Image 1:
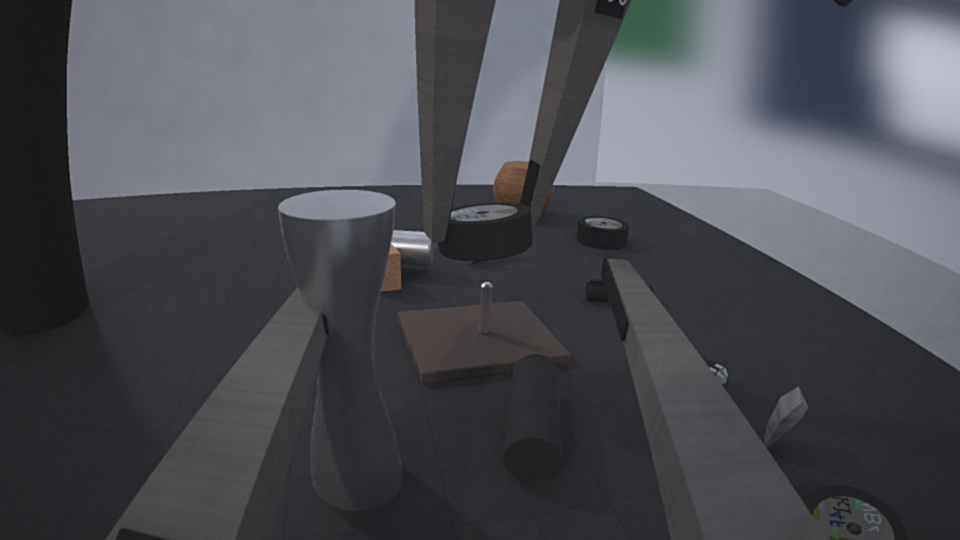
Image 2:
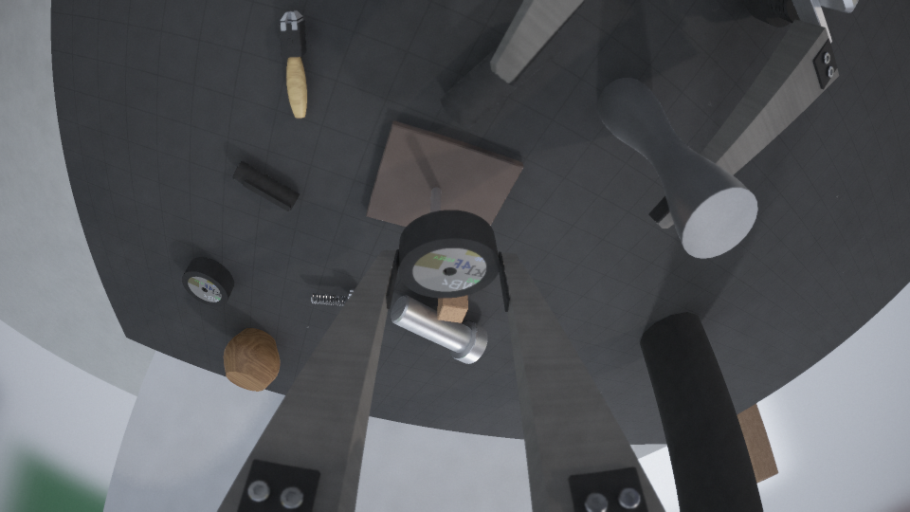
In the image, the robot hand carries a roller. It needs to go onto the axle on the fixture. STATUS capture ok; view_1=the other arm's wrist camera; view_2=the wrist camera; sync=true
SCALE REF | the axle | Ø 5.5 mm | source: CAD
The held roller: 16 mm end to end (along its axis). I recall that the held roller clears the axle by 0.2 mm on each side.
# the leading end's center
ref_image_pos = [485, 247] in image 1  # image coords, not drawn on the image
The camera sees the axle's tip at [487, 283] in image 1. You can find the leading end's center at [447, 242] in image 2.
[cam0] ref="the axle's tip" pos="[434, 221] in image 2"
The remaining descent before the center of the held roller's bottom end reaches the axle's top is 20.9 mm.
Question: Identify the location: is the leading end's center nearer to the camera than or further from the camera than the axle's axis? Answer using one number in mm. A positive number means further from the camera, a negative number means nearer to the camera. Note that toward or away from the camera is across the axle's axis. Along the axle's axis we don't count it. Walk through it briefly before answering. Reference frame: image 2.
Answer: Image 2: leading end at [447, 242], axle at [434, 221]
Image 1: leading end at [485, 247], axle at [487, 283]
Let g be the gap along the axis, d the offset away from image 2's camera, and s the offset to the right in image 2
s ≈ 6.0 mm
In image 2 it looks 9.1 mm out along the axis: 0.64 g + 0.77 d - 0.02 s = 9.1
In image 1 it looks 16.2 mm out along the axis: 0.92 g + 0.31 d - 0.23 s = 16.2
Solving: g = 20.9 mm, d = -5.4 mm
=> -5.4
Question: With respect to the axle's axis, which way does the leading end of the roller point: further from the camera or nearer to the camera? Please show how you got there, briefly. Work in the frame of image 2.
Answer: If it were straight, the roller would be seen about 43° from end-on
It's seen about 50° from end-on
Its tail end leans 50 - 43 = 7° further from the camera, so its leading end points nearer to the camera
=> Nearer
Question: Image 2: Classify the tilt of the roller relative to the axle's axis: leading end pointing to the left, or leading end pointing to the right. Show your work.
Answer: Leading end at [447, 242]
10 mm back along its center line: [448, 260]
If it were straight, that would be at [446, 258]
The difference has a component of 1.9 px to the right
At about 2.36 px/mm, that's 1.9 / 2.36 = 0.8 mm
Its tail end leans asin(0.8 / 10) = 5° that way, so its leading end points to the left
=> Left
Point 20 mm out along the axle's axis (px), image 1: [489, 243]
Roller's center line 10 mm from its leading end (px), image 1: [483, 225]
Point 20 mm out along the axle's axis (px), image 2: [433, 249]
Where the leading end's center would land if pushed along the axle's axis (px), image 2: [447, 212]
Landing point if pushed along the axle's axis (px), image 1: [483, 289]
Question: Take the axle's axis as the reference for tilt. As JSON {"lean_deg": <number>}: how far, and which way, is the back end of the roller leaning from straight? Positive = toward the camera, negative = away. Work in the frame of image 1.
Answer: {"lean_deg": -3}
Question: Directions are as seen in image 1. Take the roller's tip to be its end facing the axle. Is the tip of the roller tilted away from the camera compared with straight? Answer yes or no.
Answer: no
